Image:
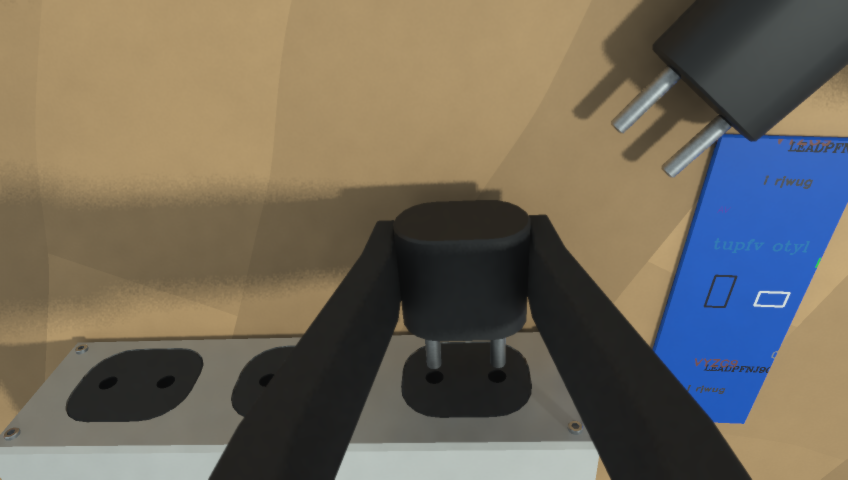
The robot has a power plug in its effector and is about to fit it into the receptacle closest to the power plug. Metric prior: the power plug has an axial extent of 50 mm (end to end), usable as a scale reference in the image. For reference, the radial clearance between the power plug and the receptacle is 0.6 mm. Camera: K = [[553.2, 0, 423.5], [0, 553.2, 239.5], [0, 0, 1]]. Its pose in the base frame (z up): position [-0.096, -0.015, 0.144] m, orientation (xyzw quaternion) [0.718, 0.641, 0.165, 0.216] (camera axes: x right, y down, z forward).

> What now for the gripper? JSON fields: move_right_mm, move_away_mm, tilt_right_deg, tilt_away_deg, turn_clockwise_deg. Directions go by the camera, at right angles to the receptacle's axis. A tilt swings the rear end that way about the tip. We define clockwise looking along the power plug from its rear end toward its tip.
{"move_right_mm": -0.2, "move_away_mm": 0.3, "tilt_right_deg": 0, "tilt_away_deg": 0, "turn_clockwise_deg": 0}
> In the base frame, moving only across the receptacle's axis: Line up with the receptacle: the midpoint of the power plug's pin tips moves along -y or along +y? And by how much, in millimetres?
0.2 mm -y
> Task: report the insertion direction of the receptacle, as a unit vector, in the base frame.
[1.00, -0.06, 0.00]
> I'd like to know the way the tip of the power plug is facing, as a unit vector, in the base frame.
[1.00, -0.06, 0.00]
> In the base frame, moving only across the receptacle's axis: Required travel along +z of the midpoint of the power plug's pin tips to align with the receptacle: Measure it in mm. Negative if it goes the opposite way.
-0.3
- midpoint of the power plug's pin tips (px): (466, 364)
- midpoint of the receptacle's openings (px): (465, 376)
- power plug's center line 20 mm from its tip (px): (464, 312)
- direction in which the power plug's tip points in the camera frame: [0.06, 0.85, 0.52]
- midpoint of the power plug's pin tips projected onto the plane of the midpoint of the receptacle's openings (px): (466, 377)
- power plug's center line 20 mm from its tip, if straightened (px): (464, 312)
